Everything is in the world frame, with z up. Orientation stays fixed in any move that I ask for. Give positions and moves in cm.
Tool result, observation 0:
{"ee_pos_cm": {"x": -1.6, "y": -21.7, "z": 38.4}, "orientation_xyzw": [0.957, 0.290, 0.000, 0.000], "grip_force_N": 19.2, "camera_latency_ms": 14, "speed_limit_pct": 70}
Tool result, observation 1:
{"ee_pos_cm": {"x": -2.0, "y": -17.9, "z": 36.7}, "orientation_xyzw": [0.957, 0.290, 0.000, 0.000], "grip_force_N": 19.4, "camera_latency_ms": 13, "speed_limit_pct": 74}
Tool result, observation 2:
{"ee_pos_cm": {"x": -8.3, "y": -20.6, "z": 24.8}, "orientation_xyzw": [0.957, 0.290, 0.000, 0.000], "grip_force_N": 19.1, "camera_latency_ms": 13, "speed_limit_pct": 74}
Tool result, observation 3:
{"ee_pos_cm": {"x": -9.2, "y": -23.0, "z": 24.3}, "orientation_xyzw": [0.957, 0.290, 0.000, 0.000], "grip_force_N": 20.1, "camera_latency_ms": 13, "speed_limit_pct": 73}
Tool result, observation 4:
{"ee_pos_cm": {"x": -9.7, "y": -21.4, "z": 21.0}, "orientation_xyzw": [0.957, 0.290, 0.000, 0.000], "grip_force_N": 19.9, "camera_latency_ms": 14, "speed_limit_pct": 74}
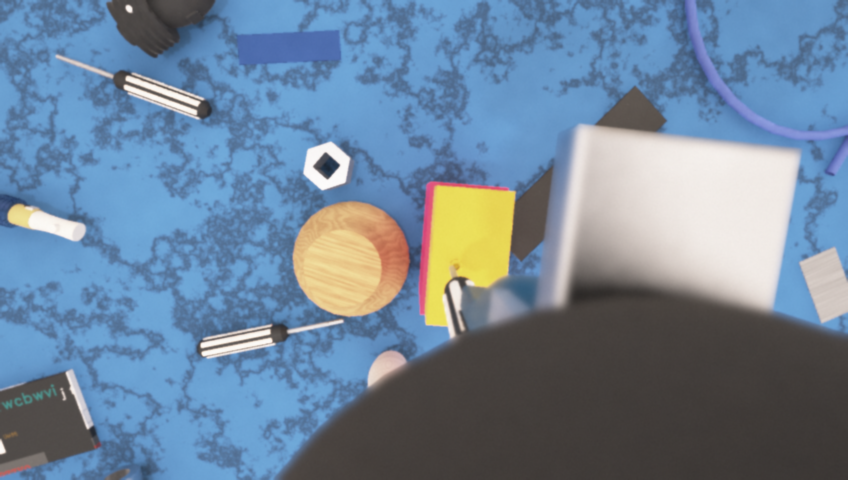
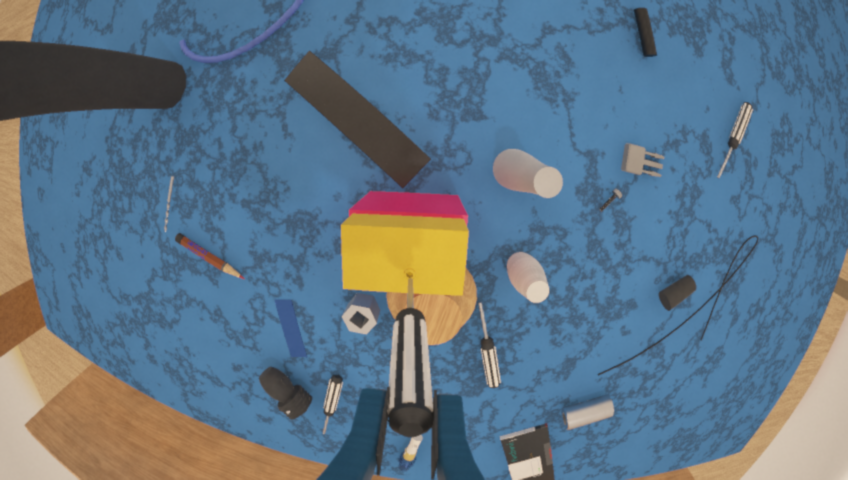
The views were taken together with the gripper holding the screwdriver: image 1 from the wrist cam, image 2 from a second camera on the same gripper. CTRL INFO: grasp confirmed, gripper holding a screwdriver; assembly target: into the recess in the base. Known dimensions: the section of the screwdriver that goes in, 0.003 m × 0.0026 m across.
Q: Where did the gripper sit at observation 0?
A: {"x": -1.6, "y": -21.7, "z": 38.4}
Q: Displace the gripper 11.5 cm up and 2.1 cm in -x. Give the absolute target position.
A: {"x": -11.8, "y": -21.4, "z": 32.5}
